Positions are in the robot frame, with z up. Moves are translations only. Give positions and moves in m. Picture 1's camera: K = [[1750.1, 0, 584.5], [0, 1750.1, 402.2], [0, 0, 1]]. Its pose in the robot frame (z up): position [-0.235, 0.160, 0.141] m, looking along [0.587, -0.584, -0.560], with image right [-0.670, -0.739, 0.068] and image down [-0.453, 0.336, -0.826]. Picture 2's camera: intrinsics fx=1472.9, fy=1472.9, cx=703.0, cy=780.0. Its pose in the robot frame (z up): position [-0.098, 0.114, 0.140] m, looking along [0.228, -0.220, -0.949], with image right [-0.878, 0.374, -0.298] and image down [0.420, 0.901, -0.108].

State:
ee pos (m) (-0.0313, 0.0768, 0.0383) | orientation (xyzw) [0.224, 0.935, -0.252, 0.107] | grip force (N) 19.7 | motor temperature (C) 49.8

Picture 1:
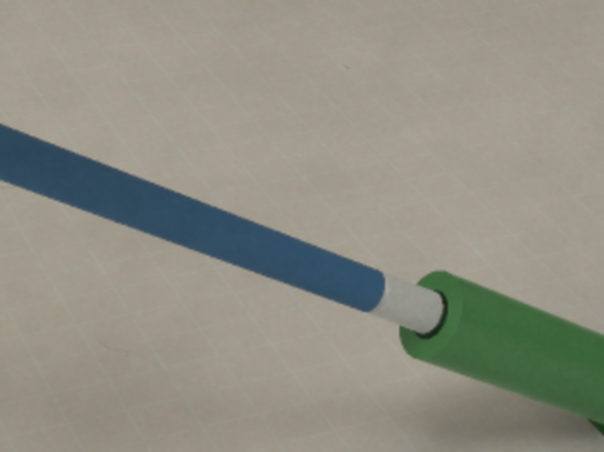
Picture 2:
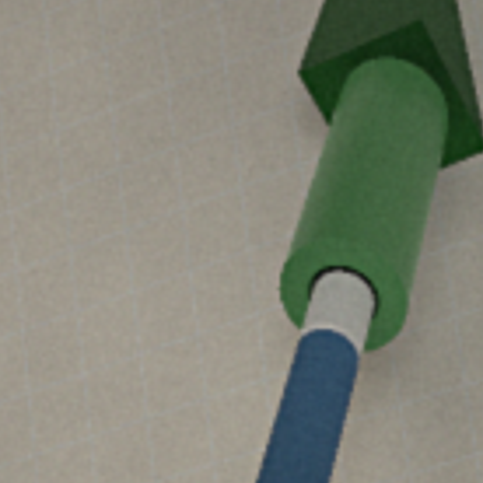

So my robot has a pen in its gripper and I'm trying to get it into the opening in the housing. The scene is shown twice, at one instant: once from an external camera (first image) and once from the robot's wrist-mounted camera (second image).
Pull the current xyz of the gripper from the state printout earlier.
(-0.0313, 0.0768, 0.0383)
